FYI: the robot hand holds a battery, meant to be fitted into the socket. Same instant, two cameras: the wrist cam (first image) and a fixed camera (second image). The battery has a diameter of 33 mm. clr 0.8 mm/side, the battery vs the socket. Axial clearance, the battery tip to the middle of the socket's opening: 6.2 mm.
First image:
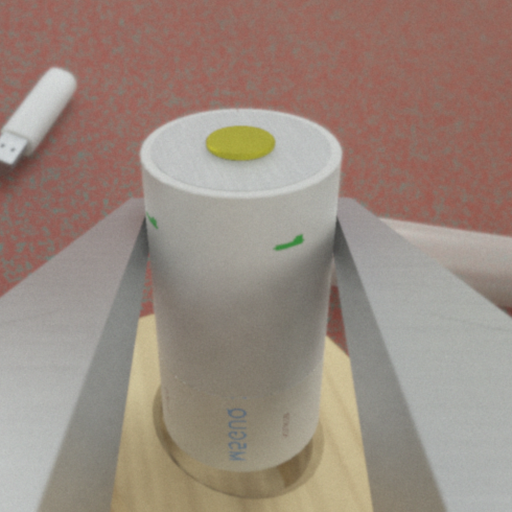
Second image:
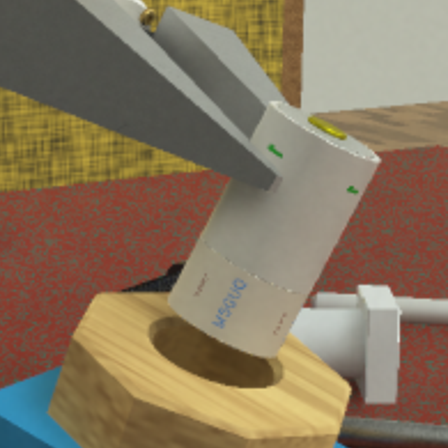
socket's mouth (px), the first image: [239, 419]
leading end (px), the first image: [240, 405]
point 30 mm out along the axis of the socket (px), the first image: [274, 316]
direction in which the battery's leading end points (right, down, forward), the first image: [0.02, 0.86, 0.50]
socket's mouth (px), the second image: [216, 351]
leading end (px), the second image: [221, 328]
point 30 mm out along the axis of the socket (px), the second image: [250, 255]
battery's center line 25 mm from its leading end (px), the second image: [264, 247]
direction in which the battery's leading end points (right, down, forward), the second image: [-0.48, 0.85, 0.21]
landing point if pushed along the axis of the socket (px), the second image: [214, 347]
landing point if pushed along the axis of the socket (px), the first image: [234, 425]
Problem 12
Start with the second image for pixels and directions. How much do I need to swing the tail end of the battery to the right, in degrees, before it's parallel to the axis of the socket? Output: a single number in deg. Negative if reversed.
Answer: -8
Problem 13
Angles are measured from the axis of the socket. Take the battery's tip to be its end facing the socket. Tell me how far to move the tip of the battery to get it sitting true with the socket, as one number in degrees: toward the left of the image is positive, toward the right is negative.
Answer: -8°
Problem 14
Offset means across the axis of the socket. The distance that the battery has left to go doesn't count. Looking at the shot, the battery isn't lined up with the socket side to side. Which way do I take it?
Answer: Right
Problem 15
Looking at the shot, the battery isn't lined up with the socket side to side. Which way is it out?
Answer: Left
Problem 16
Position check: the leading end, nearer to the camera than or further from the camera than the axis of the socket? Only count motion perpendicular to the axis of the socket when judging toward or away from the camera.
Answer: further
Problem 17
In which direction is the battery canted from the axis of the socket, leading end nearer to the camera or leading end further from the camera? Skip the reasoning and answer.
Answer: nearer
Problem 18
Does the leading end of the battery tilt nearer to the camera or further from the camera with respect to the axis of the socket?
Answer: nearer
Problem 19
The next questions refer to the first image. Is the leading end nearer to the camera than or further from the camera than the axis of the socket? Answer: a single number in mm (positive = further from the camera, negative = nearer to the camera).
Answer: -2.2
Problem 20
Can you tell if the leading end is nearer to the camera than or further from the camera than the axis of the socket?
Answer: nearer
